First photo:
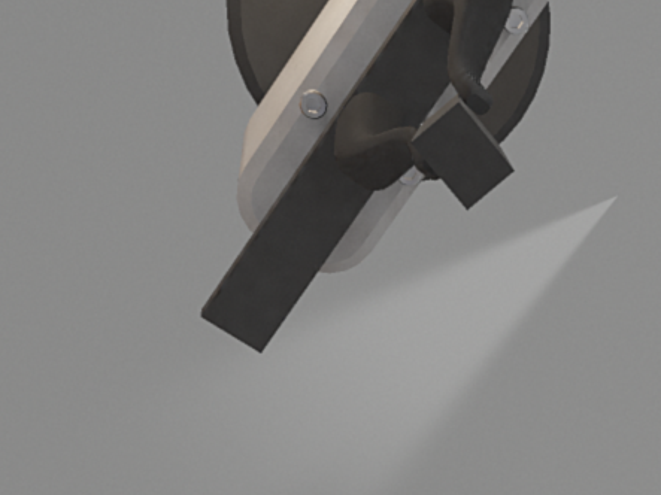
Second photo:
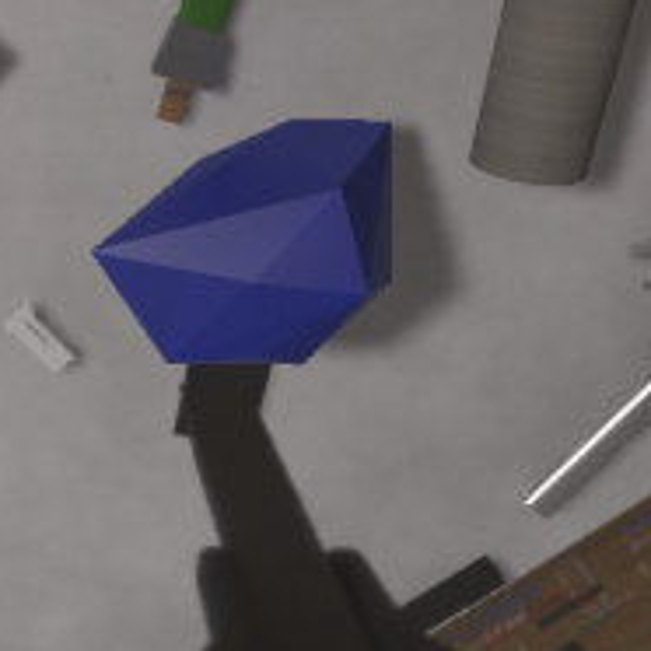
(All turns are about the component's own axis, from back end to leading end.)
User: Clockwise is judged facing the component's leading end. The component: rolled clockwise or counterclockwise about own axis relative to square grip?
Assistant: clockwise
